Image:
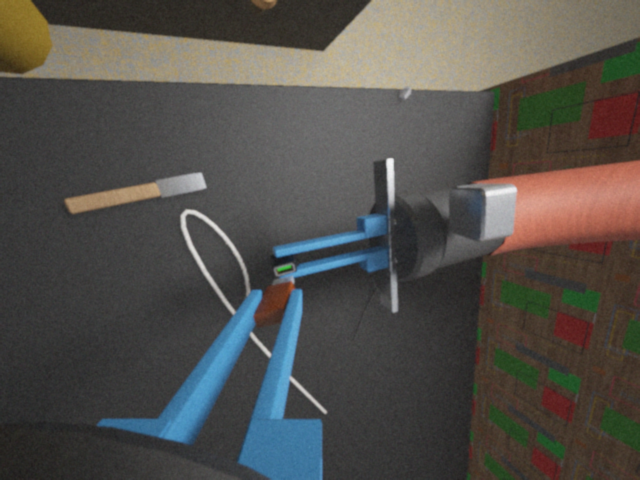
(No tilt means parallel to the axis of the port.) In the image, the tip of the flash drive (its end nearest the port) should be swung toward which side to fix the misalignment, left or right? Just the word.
left

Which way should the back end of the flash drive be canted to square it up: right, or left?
It should be canted right.

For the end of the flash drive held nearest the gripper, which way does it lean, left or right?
left

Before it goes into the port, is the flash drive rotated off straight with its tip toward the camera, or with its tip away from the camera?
It's rotated with its tip away from the camera.

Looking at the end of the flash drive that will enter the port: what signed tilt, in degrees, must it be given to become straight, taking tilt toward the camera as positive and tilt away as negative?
2°

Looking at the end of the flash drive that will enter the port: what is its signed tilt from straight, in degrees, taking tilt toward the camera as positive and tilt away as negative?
-2°

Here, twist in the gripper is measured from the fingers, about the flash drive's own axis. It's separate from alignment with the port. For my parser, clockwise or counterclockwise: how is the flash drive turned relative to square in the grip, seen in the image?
counterclockwise
